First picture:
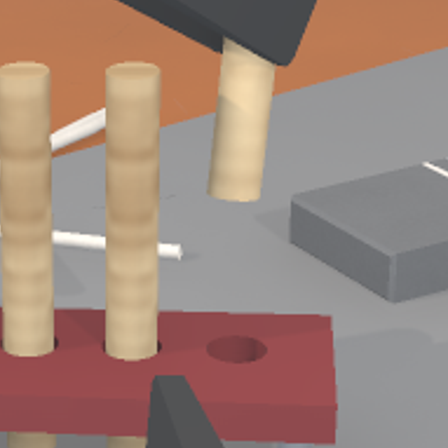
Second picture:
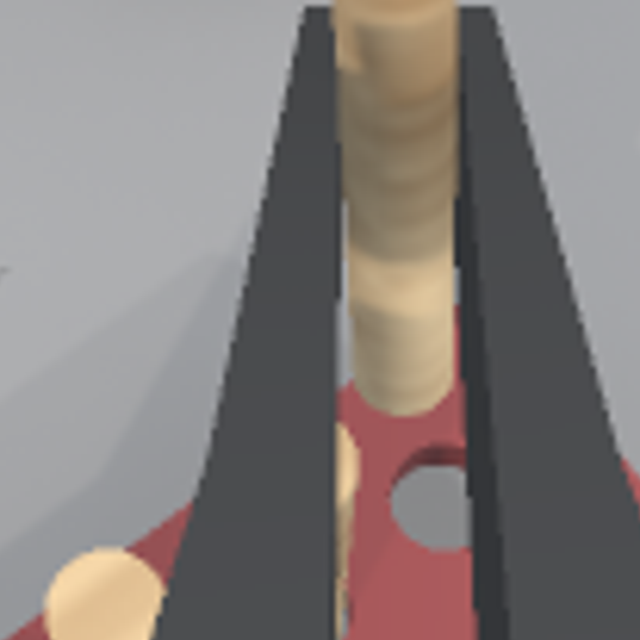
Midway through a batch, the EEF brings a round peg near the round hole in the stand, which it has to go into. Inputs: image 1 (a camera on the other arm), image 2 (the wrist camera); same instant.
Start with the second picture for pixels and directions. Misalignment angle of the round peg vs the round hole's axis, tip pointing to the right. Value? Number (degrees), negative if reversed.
+5
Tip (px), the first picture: (233, 195)
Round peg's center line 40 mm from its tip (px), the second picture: (396, 61)
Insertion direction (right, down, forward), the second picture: [-0.03, 0.45, 0.89]
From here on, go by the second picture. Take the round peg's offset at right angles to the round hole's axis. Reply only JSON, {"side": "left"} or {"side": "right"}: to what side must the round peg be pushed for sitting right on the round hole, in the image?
{"side": "right"}
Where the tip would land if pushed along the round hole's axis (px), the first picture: (228, 332)
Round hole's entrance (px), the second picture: (443, 496)
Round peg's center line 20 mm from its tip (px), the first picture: (248, 62)
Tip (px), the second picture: (403, 370)
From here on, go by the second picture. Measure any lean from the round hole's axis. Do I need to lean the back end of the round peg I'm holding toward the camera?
Yes.
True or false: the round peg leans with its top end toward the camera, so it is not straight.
False
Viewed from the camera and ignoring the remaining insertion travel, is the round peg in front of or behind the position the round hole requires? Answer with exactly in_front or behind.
behind
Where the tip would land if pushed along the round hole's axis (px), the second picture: (390, 454)
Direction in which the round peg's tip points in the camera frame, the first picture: [-0.05, 0.95, 0.30]
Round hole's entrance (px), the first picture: (236, 349)
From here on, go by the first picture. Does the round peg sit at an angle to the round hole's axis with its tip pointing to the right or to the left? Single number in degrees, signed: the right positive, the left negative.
-5
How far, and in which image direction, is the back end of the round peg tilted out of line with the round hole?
5° to the right
